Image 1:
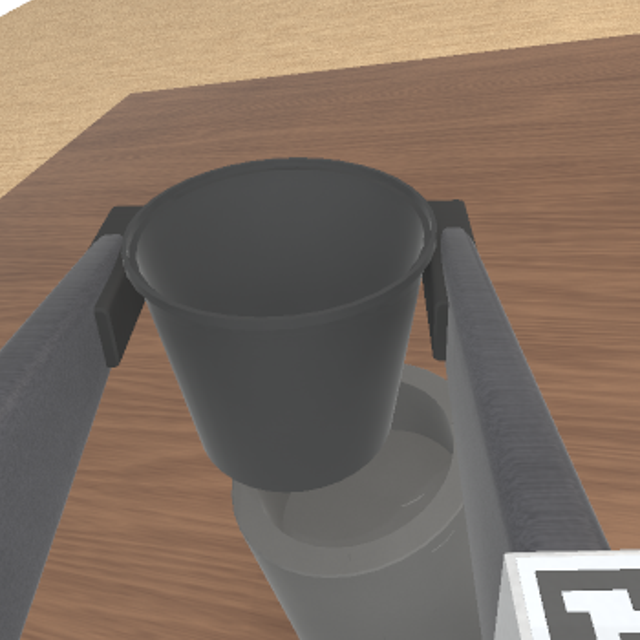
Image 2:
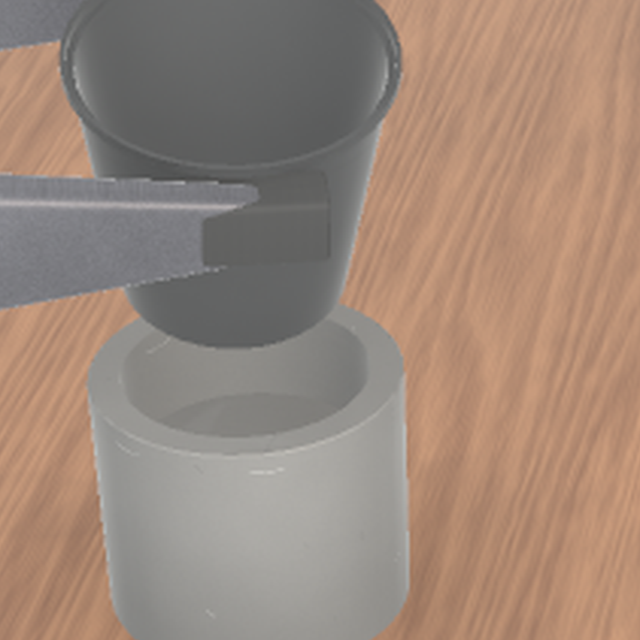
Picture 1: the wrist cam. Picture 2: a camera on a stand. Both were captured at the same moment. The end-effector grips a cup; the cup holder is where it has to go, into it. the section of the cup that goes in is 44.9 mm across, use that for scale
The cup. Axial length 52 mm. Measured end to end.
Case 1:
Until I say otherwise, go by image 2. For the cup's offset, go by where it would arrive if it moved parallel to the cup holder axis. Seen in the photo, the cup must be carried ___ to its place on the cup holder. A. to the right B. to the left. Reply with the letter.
A

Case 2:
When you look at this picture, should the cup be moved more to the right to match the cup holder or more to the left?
right

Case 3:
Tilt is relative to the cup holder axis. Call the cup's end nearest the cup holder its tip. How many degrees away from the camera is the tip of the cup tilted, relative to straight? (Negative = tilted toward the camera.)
13°

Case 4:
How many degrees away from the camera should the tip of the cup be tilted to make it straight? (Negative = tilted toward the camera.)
-13°

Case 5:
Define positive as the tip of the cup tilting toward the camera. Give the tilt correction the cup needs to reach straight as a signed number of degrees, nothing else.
13

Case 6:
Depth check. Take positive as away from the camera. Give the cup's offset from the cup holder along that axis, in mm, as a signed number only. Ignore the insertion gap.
+9.2

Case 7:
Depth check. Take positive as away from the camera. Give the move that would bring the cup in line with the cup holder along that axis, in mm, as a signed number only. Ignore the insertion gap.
-9.2

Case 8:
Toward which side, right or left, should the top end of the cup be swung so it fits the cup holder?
left

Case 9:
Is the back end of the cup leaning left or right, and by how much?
Right, 3°

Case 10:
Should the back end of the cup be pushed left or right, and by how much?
Left, 3°
